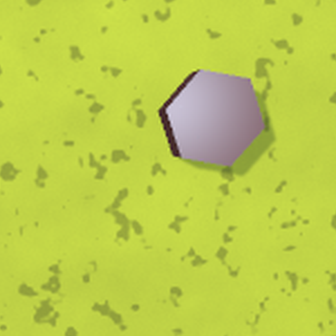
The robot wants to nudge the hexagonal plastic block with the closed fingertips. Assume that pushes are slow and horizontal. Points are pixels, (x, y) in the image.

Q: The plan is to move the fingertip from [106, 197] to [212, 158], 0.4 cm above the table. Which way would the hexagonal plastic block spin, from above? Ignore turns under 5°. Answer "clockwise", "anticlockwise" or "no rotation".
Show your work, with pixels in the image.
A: In the image, it goes mostly right.
The center of mass is at [209, 118].
The push's line passes below the center of mass.
Pushing right, below the center of mass, turns it counterclockwise.
Answer: anticlockwise
